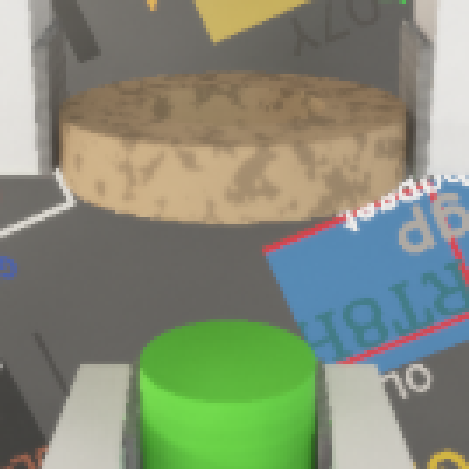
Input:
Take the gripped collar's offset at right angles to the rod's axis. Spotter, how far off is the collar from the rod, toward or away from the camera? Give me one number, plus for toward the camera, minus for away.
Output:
-9.9 mm

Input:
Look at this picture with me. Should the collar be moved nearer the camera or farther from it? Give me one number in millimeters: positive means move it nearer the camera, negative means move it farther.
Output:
+9.9 mm

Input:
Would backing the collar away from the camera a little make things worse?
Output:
Yes

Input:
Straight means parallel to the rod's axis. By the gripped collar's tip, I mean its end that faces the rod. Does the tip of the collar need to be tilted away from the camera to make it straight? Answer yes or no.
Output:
yes
